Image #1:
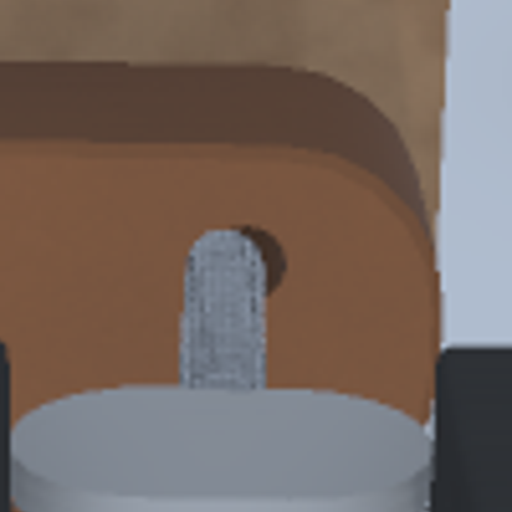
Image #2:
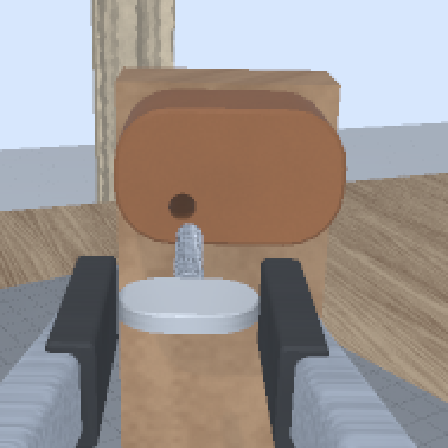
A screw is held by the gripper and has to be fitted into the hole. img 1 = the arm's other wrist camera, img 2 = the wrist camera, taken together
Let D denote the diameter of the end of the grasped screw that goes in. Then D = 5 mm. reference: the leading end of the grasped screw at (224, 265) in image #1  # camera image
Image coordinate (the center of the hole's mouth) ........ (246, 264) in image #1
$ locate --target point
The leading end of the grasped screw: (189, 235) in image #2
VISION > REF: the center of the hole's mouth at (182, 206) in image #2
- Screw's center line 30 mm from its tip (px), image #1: (221, 440)
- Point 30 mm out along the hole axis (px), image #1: (247, 427)
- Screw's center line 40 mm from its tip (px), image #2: (187, 320)
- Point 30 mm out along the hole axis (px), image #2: (180, 258)
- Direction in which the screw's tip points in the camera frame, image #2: [0.00, -0.39, 0.92]
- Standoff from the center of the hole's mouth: 9.1 mm
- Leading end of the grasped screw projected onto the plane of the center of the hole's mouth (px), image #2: (189, 220)
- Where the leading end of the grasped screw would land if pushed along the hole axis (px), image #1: (224, 223)
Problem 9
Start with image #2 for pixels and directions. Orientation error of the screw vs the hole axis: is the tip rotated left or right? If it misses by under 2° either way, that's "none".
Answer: none
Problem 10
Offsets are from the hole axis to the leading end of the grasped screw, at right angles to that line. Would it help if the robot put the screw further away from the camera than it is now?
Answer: No
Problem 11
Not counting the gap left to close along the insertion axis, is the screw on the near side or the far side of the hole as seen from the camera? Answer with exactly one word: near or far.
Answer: far
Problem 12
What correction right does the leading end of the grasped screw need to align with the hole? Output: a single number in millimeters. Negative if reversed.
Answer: -1.5
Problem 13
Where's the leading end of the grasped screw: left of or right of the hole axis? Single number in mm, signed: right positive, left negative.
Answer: 1.5
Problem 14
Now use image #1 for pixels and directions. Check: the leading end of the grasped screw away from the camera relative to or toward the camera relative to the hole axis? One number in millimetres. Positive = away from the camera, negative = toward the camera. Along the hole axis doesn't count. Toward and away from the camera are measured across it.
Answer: -2.9
